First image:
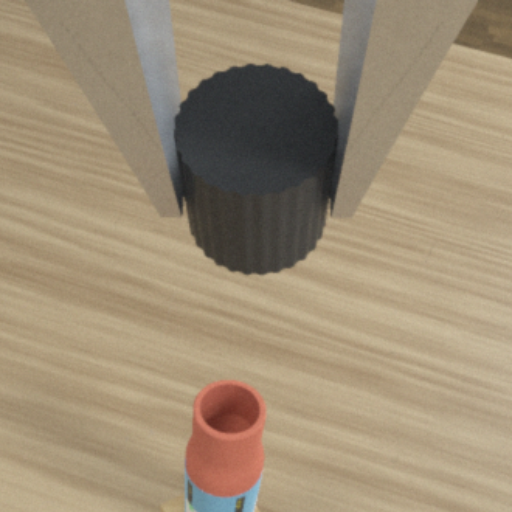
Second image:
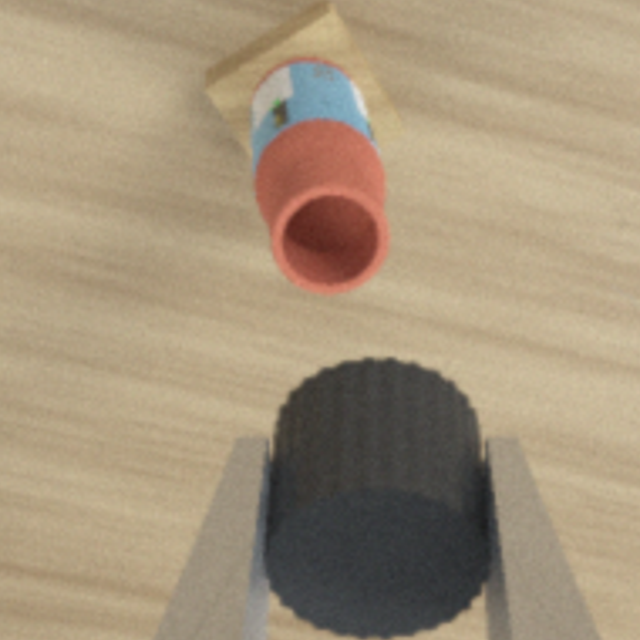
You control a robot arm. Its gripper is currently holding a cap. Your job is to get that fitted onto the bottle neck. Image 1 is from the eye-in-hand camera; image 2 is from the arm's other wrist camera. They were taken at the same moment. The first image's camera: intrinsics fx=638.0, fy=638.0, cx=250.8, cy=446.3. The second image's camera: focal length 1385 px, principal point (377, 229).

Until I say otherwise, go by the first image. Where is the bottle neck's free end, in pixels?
(229, 408)
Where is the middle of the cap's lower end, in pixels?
(257, 215)
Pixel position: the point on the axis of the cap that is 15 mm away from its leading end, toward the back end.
(256, 154)
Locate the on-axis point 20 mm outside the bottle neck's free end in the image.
(235, 359)
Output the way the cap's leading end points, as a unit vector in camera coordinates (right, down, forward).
[0.02, 0.30, 0.95]
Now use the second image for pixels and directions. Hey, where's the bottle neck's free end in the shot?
(330, 240)
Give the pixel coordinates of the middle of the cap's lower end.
(377, 434)
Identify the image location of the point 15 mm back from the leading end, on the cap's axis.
(377, 529)
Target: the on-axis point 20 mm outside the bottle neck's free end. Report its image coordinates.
(340, 292)
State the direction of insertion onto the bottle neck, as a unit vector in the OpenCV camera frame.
[-0.10, -0.37, 0.92]
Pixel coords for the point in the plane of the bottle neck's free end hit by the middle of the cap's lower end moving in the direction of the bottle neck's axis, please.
(338, 240)
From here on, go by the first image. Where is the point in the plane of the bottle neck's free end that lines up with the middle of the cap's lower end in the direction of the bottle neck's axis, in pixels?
(234, 408)
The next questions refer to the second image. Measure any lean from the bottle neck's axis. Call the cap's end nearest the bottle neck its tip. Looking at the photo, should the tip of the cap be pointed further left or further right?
It should be pointed further left.
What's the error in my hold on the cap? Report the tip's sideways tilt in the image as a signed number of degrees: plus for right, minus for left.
8°
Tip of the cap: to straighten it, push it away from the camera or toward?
Away
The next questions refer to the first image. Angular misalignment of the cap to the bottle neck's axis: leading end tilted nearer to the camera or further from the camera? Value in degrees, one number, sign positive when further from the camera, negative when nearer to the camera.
14
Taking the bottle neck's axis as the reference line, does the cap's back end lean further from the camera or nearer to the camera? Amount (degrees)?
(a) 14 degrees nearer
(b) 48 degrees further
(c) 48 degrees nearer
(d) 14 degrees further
a
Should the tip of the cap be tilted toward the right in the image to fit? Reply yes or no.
no
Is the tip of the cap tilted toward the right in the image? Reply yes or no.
yes
